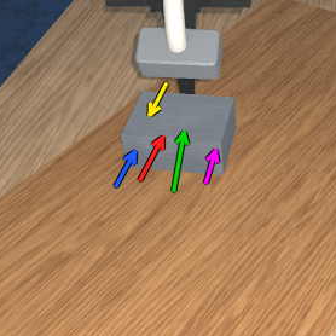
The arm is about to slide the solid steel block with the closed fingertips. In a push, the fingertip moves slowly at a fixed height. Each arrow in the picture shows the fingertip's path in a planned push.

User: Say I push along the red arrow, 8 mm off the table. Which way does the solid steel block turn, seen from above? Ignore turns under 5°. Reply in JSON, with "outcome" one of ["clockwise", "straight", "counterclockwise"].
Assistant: {"outcome": "clockwise"}
